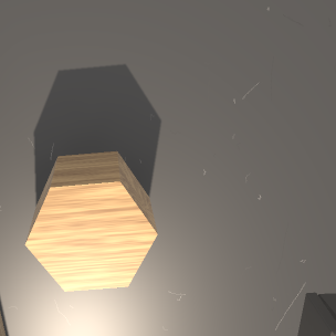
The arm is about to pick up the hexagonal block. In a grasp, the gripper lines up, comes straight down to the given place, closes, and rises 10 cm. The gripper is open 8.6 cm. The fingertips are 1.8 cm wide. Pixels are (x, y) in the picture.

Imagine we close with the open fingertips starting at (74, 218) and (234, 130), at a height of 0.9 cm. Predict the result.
A finger hits the hexagonal block on the way in.
